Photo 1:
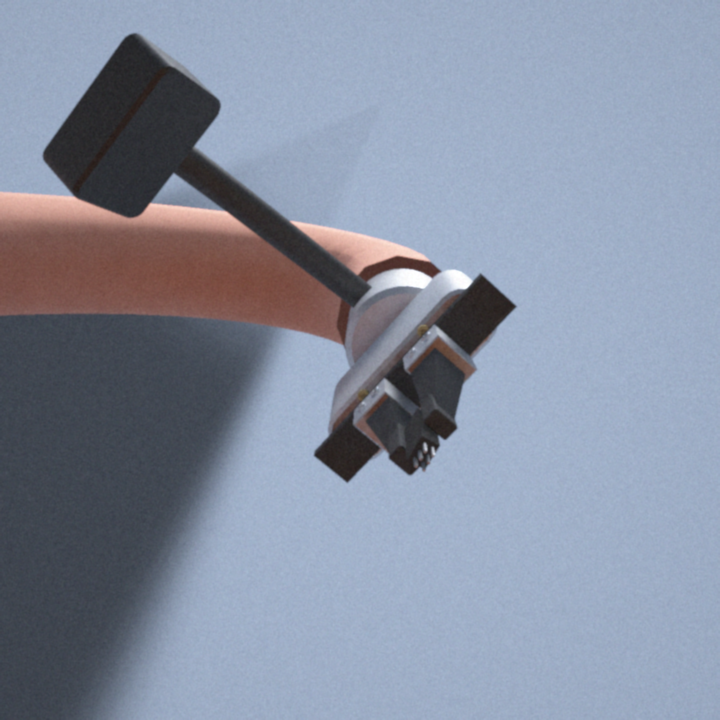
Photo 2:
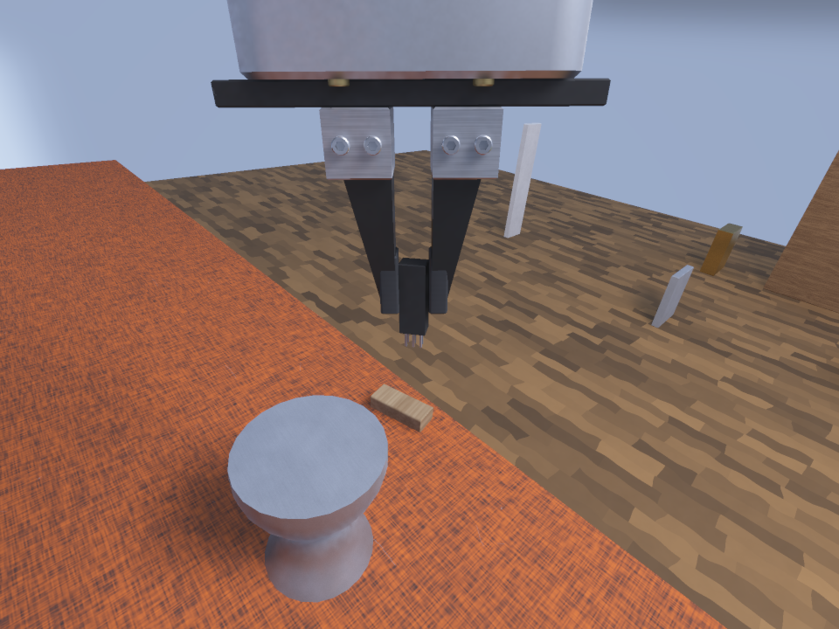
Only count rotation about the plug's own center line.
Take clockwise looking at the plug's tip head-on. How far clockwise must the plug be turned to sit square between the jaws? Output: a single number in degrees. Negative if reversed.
13
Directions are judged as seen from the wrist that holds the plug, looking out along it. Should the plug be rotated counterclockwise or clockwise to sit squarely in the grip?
counterclockwise
